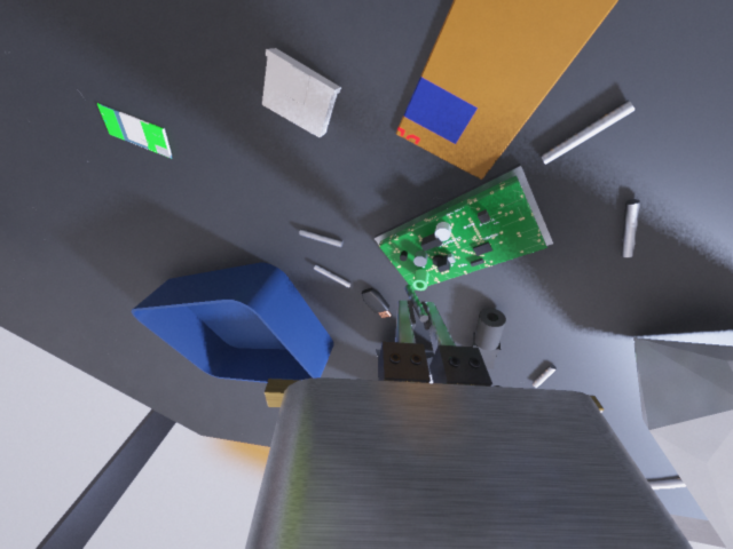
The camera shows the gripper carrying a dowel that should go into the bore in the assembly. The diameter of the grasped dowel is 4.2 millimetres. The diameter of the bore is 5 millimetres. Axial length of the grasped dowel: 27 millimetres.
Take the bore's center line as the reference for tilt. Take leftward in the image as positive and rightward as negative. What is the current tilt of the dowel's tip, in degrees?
23°
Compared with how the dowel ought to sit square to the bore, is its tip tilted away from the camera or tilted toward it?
Away from the camera
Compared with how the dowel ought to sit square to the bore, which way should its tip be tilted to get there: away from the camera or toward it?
Toward it
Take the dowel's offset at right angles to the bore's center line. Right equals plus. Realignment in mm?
6.1 mm
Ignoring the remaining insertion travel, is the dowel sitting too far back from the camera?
Yes.
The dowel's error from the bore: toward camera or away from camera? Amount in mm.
Away from camera, 2.7 mm.
